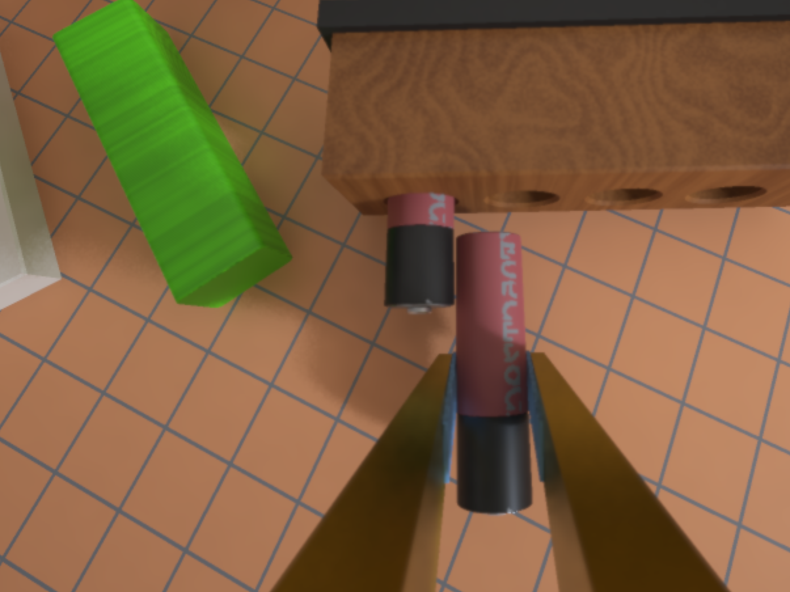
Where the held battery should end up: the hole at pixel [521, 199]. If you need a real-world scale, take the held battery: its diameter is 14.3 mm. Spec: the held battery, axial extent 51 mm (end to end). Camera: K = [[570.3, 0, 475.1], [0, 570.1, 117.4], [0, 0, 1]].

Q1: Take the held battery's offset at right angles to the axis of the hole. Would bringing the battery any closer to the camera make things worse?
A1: No
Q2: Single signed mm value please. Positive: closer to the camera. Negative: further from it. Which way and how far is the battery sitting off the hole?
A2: -3.8
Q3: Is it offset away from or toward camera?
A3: Away
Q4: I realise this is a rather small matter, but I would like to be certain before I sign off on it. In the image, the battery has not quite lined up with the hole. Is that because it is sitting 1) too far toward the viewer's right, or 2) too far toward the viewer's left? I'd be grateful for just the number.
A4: 2
